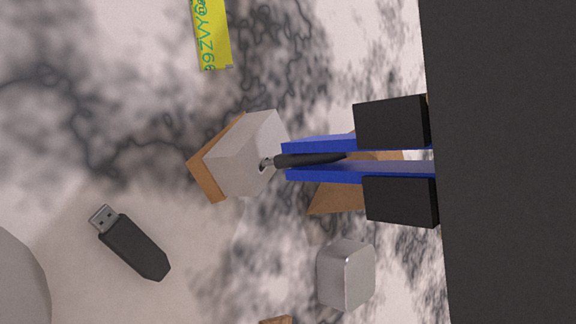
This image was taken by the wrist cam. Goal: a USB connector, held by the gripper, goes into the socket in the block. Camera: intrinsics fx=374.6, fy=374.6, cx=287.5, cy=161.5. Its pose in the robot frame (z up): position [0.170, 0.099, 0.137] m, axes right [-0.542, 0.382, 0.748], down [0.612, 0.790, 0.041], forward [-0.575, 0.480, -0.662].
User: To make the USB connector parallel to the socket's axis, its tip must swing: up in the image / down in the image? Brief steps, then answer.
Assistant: Tip at (265, 162)
30 mm back along its center line: (330, 154)
If it were straight, that would be at (326, 159)
The difference has a component of 4.8 px up in the image
At about 2.56 px/mm, that's 4.8 / 2.56 = 1.9 mm
Its back end leans asin(1.9 / 30) = 4° that way, so its tip points down in the image
Answer: Up
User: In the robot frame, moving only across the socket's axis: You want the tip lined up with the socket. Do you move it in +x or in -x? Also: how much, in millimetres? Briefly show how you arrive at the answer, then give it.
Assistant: Move down in the image ≈ 0.7 mm, along [0.58, 0.81, 0.09]
Move away from the camera ≈ -0.5 mm, along [-0.80, 0.59, -0.12]
x: 0.7 × 0.58 + -0.5 × -0.8 = 0.8 mm
Answer: +x, 0.8 mm
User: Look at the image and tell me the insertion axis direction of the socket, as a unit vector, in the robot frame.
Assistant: [0.15, 0.00, -0.99]
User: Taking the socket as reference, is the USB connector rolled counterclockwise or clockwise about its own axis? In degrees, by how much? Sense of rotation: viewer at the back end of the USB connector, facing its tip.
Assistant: Clockwise, 27 degrees
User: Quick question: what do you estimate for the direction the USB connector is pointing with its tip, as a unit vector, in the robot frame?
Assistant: [0.28, -0.02, -0.96]
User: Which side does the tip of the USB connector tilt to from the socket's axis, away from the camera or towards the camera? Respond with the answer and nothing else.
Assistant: Towards
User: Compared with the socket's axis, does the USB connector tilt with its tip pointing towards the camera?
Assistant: Yes
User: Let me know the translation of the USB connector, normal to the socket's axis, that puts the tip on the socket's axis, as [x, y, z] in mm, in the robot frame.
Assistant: [0.7, 0.3, 0.1]
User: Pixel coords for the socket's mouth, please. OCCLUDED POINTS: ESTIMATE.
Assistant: (264, 164)
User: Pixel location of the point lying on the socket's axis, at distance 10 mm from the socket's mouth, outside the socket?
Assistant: (282, 163)
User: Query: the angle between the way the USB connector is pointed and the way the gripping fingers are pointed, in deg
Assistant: 22 degrees
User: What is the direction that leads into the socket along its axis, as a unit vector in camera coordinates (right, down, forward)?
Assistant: [-0.82, 0.05, 0.57]
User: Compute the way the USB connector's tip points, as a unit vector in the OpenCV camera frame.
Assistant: [-0.88, 0.12, 0.47]
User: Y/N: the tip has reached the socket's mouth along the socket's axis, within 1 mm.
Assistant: Yes
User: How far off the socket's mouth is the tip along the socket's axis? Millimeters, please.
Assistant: 0.7 mm
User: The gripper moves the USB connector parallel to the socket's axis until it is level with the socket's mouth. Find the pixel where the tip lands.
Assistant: (264, 162)
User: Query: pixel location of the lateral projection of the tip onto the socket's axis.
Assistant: (265, 164)
